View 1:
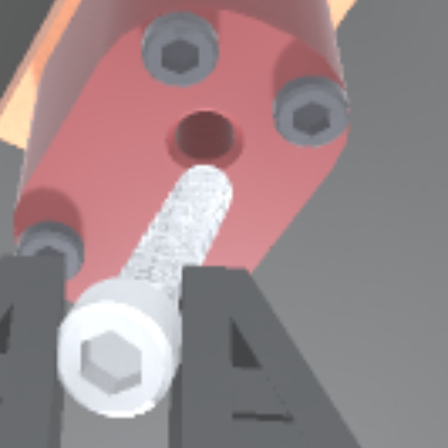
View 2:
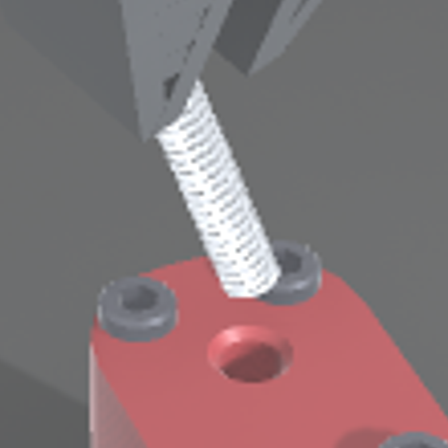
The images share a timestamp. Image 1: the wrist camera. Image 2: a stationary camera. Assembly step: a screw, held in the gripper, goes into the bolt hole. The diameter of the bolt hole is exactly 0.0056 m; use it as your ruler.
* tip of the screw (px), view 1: [205, 190]
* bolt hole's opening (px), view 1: [205, 141]
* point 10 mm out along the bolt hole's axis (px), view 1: [206, 205]
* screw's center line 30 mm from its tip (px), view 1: [132, 324]
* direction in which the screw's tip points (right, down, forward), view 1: [0.27, -0.26, 0.93]
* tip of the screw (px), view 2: [252, 280]
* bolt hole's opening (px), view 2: [250, 354]
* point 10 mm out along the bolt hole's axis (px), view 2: [255, 261]
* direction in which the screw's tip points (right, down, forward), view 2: [0.31, 0.71, 0.63]
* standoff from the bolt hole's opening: 7.9 mm
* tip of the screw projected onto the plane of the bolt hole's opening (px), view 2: [249, 353]
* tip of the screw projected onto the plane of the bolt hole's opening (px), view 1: [204, 140]
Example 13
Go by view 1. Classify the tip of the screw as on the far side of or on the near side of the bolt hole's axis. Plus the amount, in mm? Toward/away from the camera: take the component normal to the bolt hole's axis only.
near side, 0.1 mm
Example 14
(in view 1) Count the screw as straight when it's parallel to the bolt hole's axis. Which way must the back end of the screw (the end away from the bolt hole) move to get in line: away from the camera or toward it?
Away from the camera
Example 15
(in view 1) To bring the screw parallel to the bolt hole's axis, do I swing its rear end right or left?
right
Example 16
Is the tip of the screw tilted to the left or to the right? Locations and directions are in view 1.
The tip is tilted to the right.
